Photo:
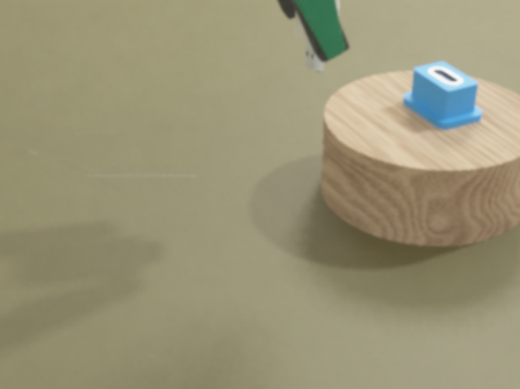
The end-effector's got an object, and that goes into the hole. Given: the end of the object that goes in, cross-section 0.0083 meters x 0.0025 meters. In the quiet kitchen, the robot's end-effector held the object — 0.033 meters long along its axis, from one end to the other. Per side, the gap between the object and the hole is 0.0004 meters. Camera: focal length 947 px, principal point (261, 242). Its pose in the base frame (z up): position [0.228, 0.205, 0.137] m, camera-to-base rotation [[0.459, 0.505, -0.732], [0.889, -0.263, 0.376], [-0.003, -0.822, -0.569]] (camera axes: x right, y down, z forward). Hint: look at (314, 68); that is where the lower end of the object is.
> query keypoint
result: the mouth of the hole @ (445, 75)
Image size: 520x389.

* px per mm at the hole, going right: 3.9
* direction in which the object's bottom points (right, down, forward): [-0.02, 0.93, 0.38]
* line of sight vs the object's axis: 78 degrees
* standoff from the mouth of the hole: 9.1 mm
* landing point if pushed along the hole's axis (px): (313, 102)

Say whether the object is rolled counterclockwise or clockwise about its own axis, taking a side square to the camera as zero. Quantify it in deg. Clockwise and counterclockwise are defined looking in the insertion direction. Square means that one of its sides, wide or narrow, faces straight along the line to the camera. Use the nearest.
counterclockwise, 21 degrees

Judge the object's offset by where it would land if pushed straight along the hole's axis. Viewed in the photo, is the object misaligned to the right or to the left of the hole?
Left

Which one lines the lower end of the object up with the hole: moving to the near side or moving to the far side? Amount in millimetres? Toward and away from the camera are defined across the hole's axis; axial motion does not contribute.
far side, 20.0 mm

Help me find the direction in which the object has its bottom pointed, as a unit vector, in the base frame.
[0.18, -0.12, -0.98]

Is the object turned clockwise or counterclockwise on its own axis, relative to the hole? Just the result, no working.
clockwise

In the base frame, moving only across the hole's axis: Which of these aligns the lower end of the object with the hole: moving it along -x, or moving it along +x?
+x

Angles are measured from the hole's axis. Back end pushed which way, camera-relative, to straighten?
Toward the camera.

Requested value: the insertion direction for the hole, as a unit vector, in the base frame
[0.00, 0.00, -1.00]

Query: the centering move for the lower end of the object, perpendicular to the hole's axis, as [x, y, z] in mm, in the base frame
[2.3, 38.2, 0.0]
